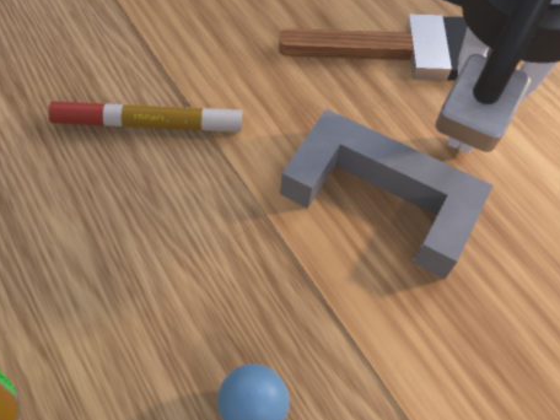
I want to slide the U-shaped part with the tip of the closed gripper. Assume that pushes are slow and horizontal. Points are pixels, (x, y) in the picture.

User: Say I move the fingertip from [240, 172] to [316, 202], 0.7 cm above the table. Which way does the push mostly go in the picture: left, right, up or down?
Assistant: right

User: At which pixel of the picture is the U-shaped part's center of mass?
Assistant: [387, 181]

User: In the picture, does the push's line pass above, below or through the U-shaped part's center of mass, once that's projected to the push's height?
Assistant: Below it

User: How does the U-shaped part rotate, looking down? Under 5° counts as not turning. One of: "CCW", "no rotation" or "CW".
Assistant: CCW
